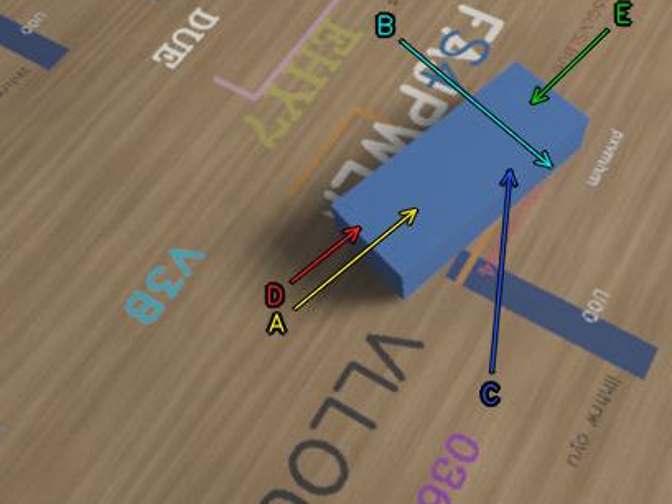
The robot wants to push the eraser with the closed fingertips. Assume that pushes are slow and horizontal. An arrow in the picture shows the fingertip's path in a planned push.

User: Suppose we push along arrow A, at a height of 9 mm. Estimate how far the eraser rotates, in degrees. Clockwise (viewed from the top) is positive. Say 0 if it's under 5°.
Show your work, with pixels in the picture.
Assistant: The push goes from (295, 308) to (415, 210).
In the picture, it goes mostly right.
The center of mass is at (462, 175). Projected to the push's height, it's at (463, 170).
The push's line passes through the center of mass.
Pushing right, through the center of mass, slides it with almost no turn.
Answer: 0
